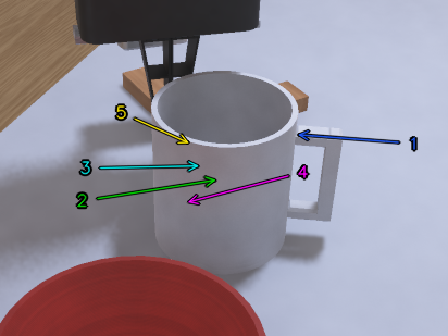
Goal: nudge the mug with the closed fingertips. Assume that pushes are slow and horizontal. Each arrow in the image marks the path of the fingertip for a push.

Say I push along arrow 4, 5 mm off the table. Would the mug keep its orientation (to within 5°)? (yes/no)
no
